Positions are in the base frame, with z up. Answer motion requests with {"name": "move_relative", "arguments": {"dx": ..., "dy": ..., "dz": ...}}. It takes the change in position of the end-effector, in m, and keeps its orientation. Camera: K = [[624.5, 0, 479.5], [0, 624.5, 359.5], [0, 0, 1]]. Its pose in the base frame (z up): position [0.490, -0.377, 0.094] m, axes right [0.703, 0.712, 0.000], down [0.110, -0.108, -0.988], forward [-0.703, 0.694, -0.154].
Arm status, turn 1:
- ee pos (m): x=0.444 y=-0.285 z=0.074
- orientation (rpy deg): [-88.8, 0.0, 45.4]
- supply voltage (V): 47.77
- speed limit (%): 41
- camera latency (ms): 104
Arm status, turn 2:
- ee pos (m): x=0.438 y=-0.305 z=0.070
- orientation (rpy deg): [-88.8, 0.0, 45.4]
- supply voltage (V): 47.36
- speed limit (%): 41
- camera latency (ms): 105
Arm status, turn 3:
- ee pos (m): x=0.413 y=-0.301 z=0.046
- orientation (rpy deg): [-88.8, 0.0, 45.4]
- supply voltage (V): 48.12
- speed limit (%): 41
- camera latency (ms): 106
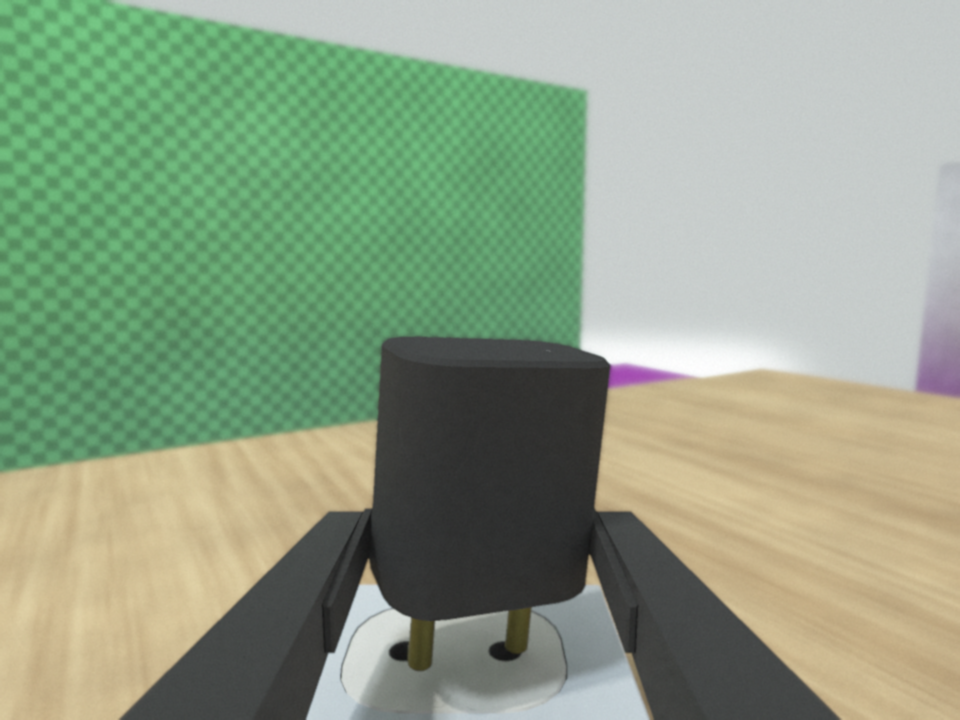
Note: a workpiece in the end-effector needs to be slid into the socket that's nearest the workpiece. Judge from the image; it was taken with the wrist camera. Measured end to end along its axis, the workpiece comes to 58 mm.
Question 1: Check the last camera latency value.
106 ms

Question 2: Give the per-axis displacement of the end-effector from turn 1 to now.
x=-0.031 y=-0.016 z=-0.028

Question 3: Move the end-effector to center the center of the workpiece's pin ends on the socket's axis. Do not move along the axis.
{"name": "move_relative", "arguments": {"dx": -0.005, "dy": 0.001, "dz": 0.000}}
